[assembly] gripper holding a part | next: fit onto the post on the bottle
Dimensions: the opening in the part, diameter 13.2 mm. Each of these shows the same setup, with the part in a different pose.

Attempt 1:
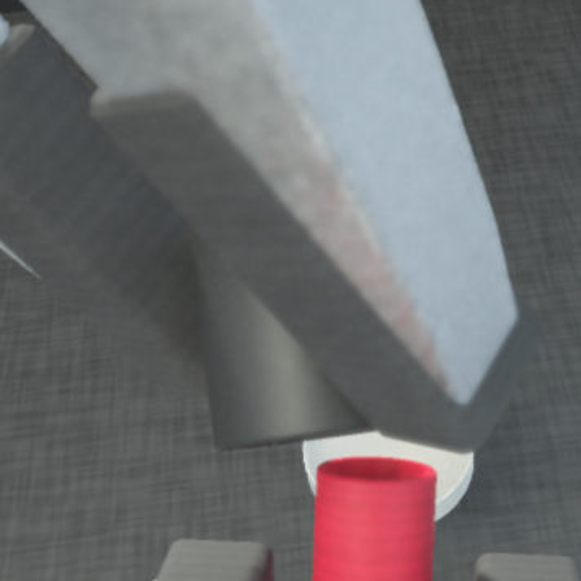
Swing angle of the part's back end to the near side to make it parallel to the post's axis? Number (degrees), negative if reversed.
11.6
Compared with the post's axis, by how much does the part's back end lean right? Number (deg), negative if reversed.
-9.7
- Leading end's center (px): (321, 437)
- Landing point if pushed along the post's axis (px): (320, 493)
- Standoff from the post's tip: 4.8 mm

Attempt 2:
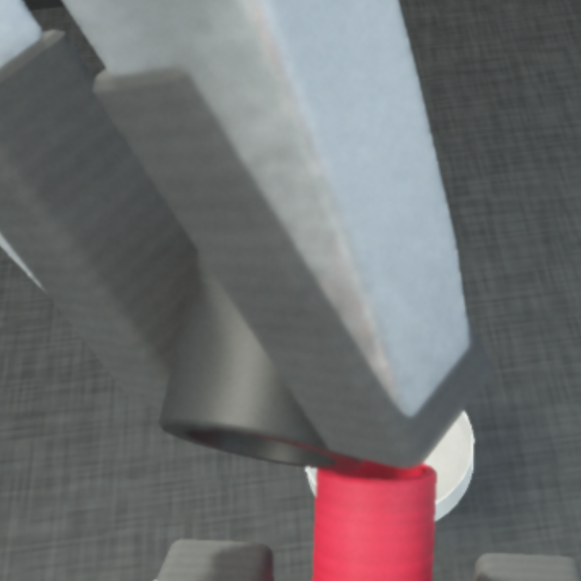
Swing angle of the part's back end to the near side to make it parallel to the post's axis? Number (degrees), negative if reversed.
19.3
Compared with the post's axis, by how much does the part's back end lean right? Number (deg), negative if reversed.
9.3
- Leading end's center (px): (261, 448)
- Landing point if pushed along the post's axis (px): (260, 485)
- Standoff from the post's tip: 3.3 mm

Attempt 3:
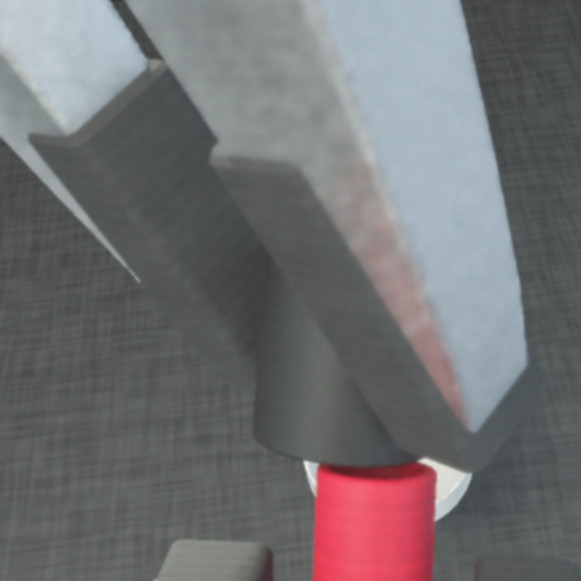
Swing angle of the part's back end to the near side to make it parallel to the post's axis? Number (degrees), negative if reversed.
-4.3
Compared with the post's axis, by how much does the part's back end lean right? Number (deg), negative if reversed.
3.7
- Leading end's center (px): (342, 441)
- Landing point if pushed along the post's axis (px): (341, 459)
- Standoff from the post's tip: 1.8 mm

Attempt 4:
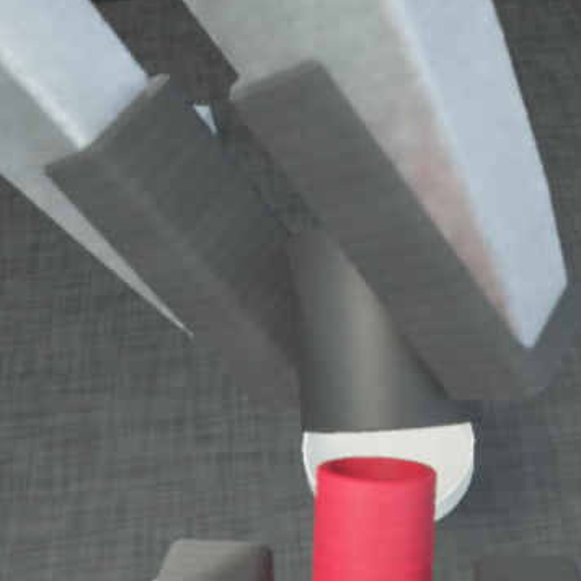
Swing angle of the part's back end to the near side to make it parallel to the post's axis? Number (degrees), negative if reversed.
6.3
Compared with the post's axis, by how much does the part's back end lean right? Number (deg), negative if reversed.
-6.4
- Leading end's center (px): (393, 424)
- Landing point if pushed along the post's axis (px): (391, 465)
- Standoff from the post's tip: 4.0 mm

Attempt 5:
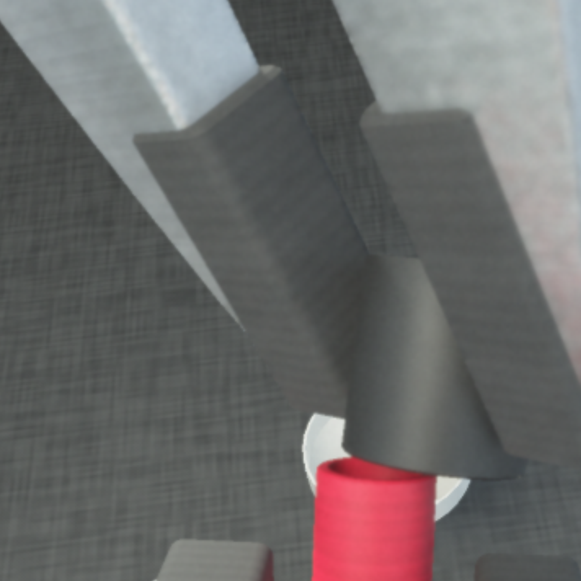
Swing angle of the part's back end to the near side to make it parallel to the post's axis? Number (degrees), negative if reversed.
2.9
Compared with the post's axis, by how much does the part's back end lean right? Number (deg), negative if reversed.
5.0
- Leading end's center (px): (433, 460)
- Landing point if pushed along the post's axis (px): (432, 470)
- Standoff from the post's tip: 1.0 mm

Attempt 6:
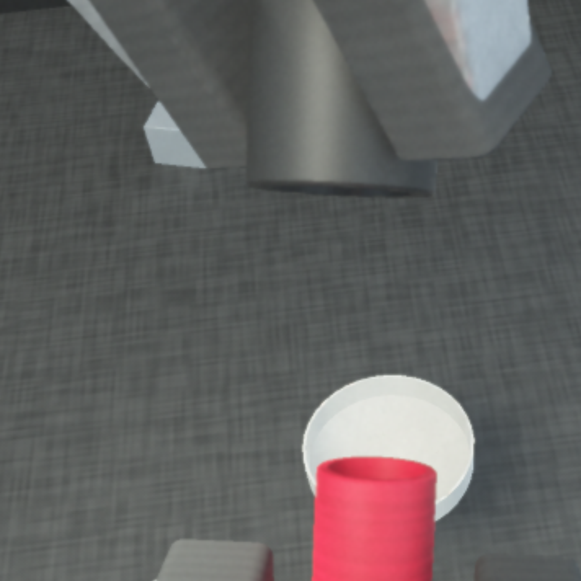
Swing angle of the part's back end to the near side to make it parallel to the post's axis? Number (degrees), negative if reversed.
0.0
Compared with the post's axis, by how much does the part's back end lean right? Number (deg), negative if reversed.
0.0
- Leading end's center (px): (341, 191)
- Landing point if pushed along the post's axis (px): (332, 460)
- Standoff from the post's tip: 25.8 mm

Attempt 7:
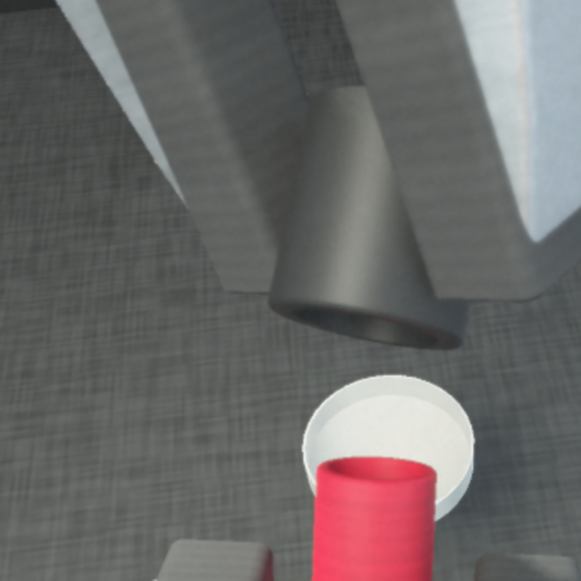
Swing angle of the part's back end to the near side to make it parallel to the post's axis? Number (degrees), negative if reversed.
12.5
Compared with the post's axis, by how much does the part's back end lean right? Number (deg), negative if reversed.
9.1
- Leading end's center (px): (365, 327)
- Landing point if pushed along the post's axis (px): (359, 478)
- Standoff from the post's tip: 13.7 mm

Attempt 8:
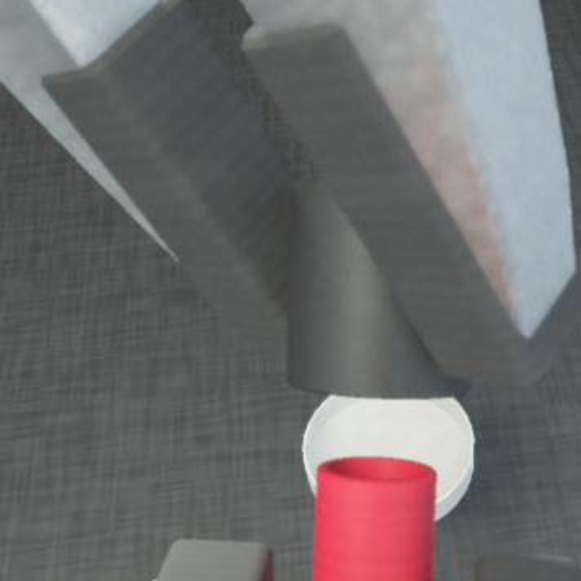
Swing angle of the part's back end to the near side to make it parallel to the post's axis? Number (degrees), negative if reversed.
0.0
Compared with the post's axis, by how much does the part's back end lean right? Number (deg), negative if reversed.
0.0
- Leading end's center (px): (380, 386)
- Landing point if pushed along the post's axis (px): (377, 468)
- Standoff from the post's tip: 7.9 mm
